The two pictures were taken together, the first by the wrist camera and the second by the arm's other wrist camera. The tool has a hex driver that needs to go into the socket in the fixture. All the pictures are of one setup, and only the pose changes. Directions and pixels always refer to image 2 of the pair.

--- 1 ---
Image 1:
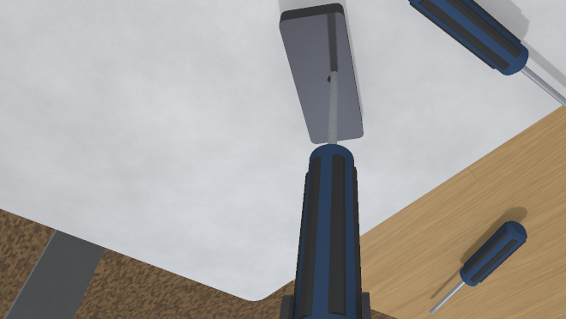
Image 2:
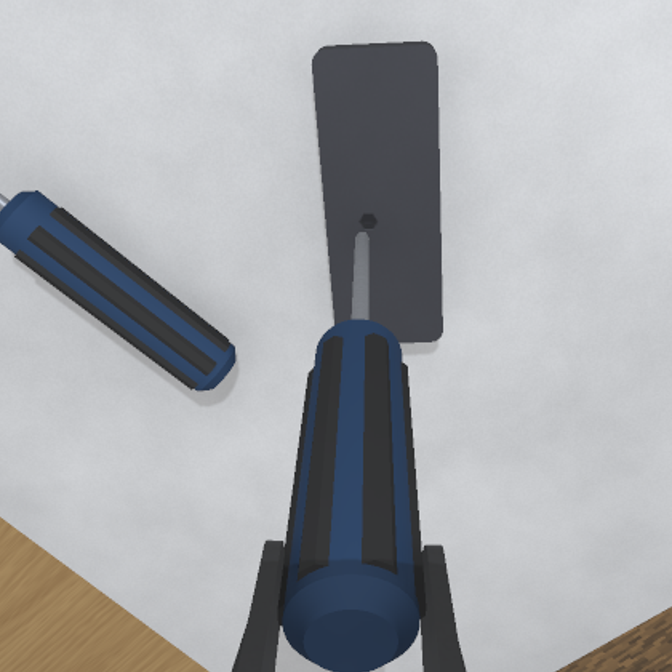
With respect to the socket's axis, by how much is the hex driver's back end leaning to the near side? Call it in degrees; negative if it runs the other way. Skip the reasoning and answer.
-3
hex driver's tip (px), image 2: (362, 237)
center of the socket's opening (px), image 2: (368, 222)
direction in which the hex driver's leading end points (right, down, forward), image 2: [-0.03, -0.51, 0.86]

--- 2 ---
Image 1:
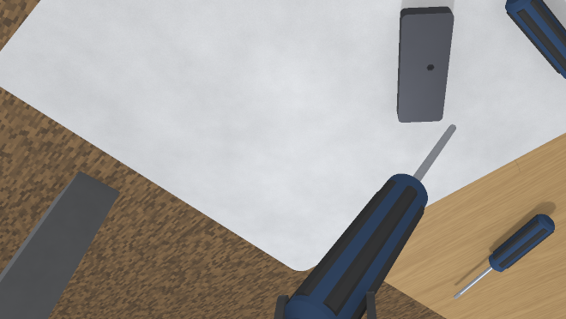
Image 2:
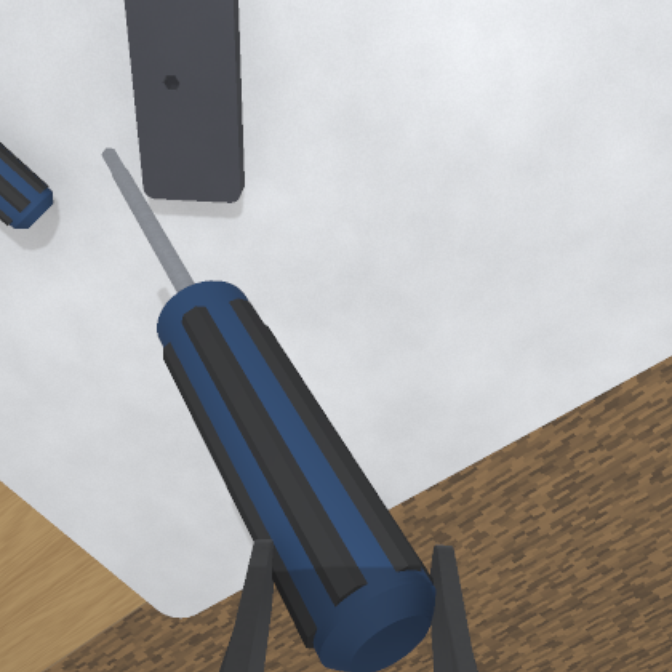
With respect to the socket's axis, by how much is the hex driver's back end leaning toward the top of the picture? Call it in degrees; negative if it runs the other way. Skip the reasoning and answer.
-13
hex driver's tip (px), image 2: (109, 154)
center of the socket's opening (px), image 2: (171, 83)
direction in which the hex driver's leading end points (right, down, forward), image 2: [-0.49, -0.62, 0.61]

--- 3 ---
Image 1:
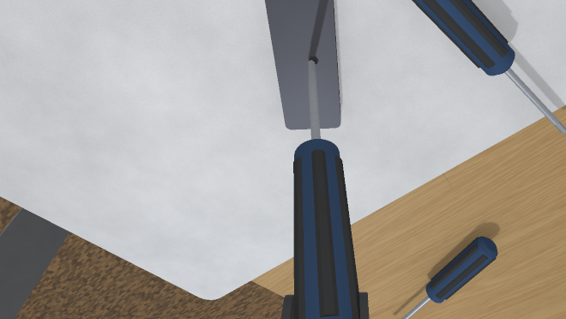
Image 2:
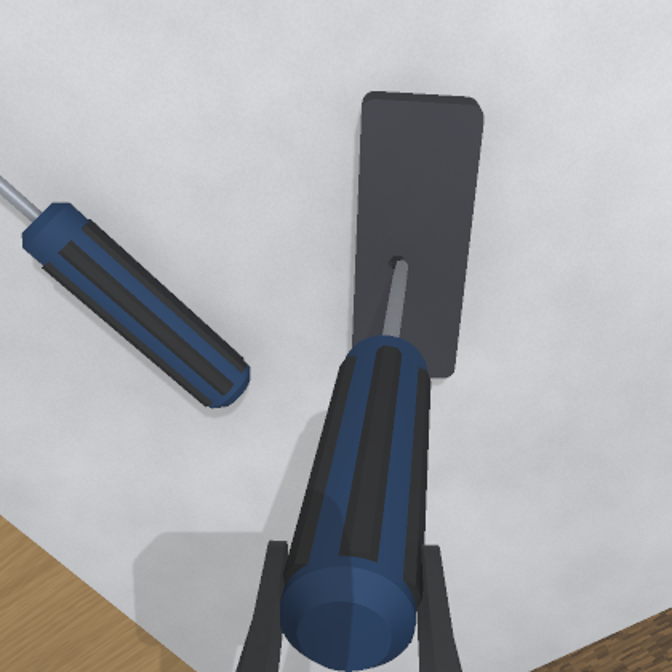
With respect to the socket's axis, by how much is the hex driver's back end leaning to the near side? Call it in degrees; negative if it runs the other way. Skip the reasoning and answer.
+4
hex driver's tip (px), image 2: (401, 265)
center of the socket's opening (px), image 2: (397, 263)
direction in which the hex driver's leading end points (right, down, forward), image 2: [0.06, -0.45, 0.89]

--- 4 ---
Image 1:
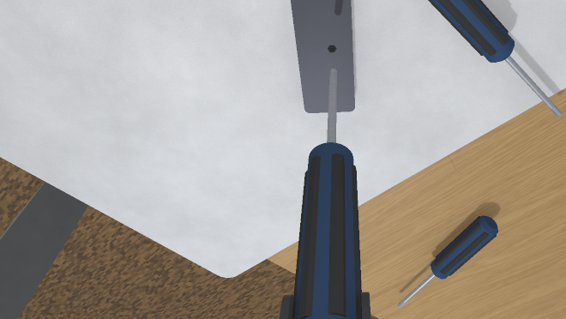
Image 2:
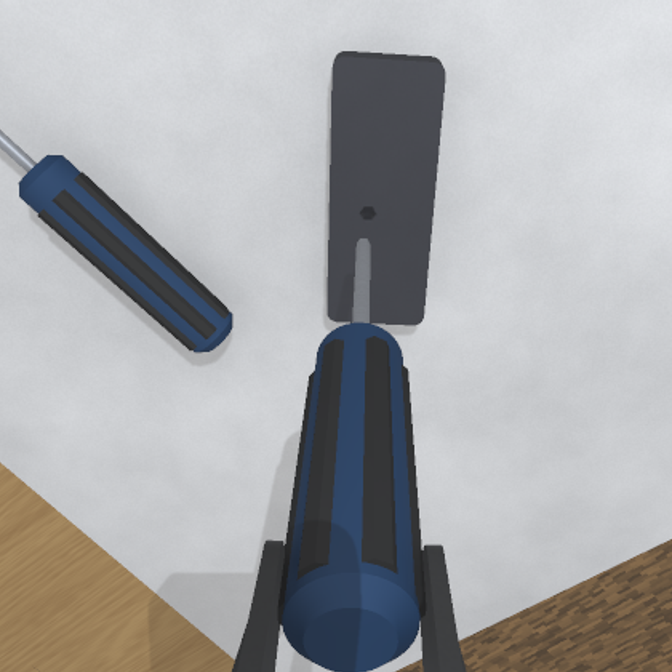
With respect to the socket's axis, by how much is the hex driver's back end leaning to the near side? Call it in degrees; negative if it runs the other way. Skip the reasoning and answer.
0
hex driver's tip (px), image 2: (363, 243)
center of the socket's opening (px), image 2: (367, 213)
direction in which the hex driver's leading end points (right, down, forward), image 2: [-0.03, -0.49, 0.87]

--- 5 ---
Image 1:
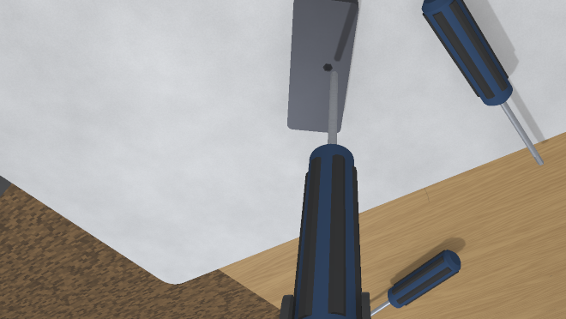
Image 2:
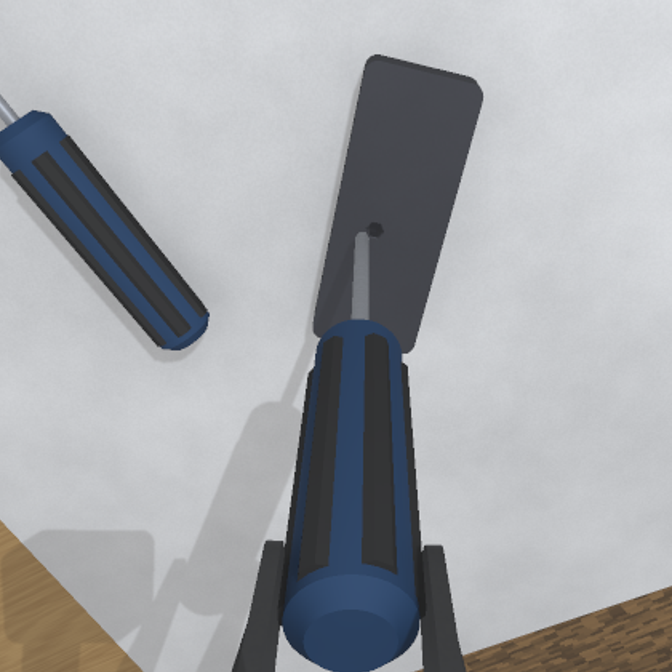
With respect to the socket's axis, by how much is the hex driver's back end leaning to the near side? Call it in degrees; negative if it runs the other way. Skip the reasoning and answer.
0
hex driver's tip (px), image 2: (362, 237)
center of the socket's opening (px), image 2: (374, 230)
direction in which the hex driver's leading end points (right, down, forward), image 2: [-0.03, -0.51, 0.86]
